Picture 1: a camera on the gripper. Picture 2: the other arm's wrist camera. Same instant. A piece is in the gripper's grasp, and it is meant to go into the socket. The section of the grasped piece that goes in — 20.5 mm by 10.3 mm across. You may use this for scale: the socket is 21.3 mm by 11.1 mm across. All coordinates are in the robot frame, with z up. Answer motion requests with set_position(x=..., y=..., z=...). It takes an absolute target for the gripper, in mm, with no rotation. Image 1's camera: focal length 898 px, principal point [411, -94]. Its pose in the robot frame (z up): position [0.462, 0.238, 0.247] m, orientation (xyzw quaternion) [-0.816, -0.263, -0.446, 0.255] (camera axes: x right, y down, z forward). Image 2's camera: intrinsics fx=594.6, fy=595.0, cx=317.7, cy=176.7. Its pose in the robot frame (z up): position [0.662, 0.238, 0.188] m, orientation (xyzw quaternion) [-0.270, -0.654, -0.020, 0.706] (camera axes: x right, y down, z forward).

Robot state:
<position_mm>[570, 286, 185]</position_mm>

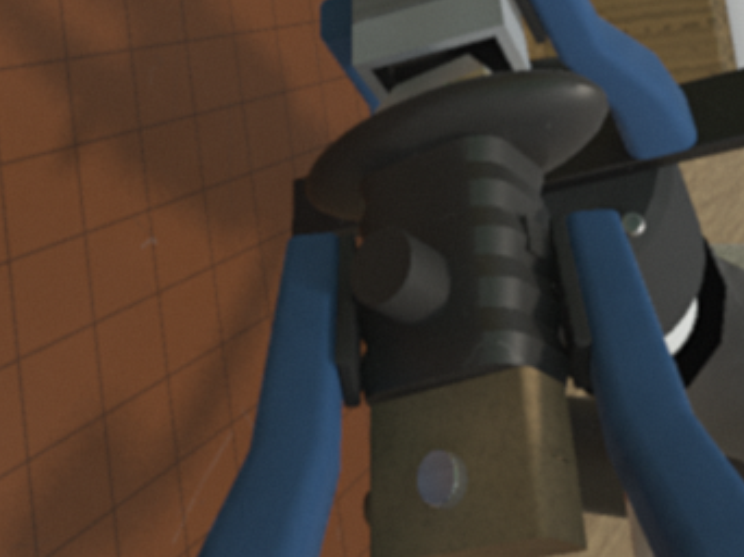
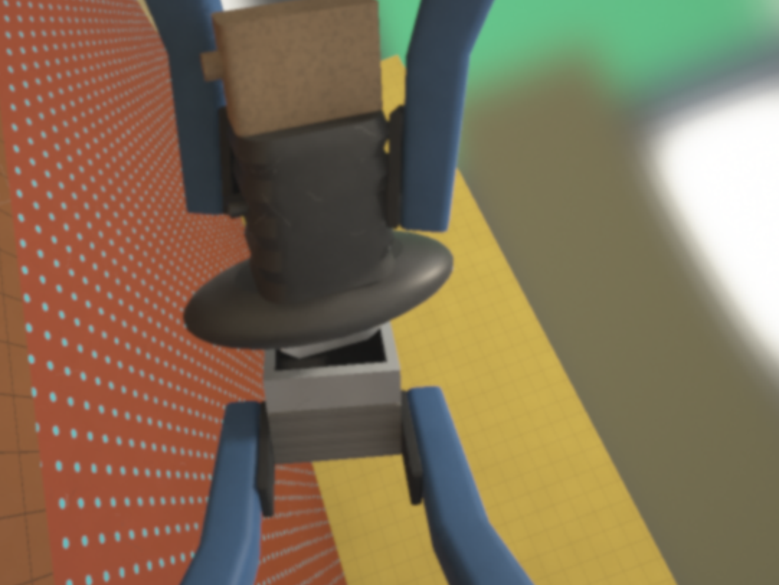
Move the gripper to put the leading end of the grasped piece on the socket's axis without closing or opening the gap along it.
set_position(x=570, y=286, z=185)
